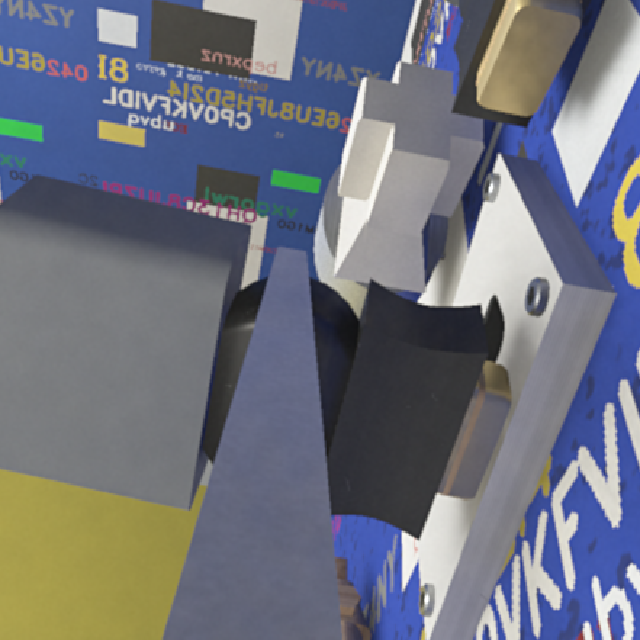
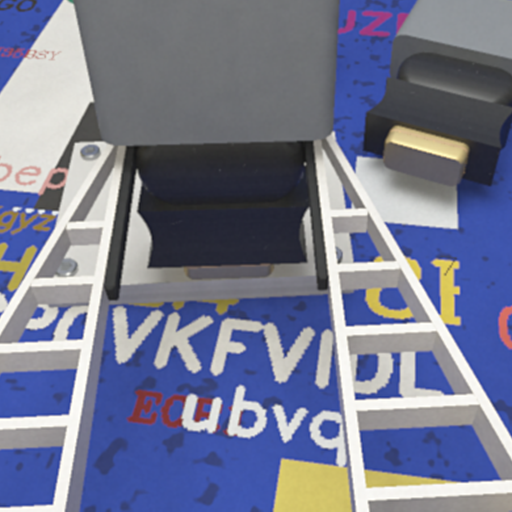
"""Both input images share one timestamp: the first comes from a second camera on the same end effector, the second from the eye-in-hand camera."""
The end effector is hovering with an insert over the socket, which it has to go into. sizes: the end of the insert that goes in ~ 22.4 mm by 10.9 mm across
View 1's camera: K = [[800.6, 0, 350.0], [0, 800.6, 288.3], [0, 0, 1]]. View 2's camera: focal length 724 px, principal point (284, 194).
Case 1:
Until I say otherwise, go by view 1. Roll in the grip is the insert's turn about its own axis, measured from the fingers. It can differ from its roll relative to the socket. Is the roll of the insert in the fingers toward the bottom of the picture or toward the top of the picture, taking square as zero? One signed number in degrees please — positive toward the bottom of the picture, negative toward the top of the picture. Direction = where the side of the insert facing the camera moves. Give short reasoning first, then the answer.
Across its tip, its midline runs from (470, 482) to (509, 382)
Square in the fingers, that would run from (470, 482) to (509, 382)
So it's rolled about 0°
So: 0
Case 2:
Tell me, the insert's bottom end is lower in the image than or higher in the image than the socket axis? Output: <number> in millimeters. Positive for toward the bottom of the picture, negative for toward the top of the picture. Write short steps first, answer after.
Tip at (489, 434), socket at (479, 368)
Gap along the axis ≈ 0.7 mm
Pushed straight in, it lands at (493, 435)
Its miss has a component of 63.6 px toward the bottom of the picture
Scale that way ≈ 5.8 px/mm
Offset = 63.6 / 5.8 = 11.0 mm
So: 11.0
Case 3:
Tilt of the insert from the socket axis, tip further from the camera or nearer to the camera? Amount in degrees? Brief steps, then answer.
If it were straight, the insert would be seen about 73° from end-on
It's seen about 76° from end-on
Its rear end leans 76 - 73 = 3° further from the camera, so its tip points nearer to the camera
So: Nearer, 3°
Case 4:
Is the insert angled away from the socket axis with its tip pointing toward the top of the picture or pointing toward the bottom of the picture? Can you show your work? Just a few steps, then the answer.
Tip at (489, 434)
50 mm back along its center line: (190, 365)
If it were straight, that would be at (184, 384)
The difference has a component of 19.5 px toward the top of the picture
At about 6.32 px/mm, that's 19.5 / 6.32 = 3.1 mm
Its rear end leans asin(3.1 / 50) = 4° that way, so its tip points toward the bottom of the picture
So: Down
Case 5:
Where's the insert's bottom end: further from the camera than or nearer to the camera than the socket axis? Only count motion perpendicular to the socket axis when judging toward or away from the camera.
Nearer
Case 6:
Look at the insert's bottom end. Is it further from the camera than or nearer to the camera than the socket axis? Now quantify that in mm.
Nearer, 14.3 mm
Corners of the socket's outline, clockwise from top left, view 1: (493, 289), (506, 330), (466, 446), (457, 399)
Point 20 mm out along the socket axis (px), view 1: (373, 349)
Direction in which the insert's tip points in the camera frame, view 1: [0.97, 0.23, 0.03]
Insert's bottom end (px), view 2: (229, 263)
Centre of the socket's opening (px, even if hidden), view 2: (233, 213)
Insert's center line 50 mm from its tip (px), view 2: (217, 96)
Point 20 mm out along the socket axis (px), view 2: (227, 159)
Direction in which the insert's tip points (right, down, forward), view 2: [0.00, 0.76, 0.65]
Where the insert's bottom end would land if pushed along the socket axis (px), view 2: (229, 265)
